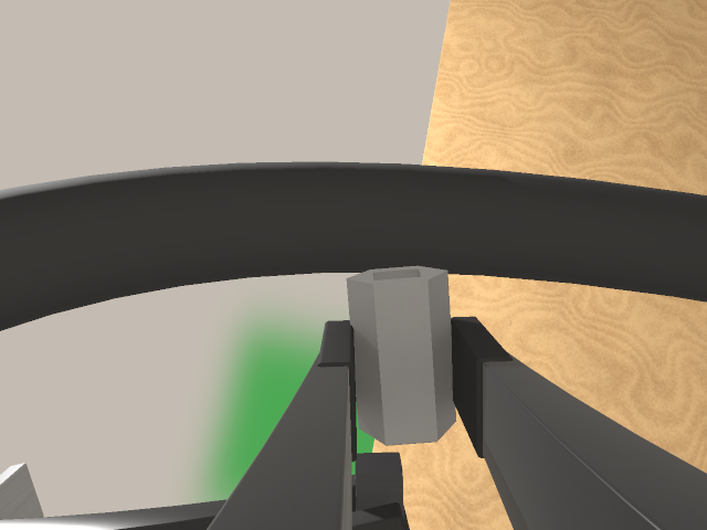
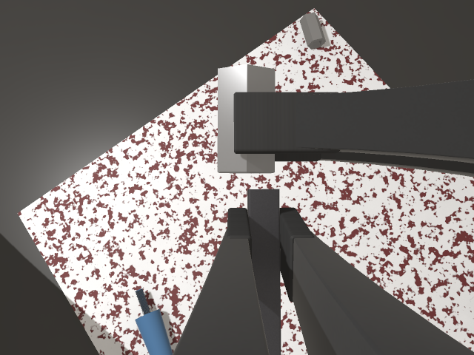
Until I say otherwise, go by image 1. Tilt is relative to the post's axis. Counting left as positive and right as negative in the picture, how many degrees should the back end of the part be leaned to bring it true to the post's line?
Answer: -3°
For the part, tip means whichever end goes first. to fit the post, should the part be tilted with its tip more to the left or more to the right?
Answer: left
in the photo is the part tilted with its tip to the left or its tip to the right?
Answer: right
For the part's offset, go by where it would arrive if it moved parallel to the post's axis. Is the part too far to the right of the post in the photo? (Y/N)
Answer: Y
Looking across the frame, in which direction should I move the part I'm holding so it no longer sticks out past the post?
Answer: To the left.
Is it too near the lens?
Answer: No
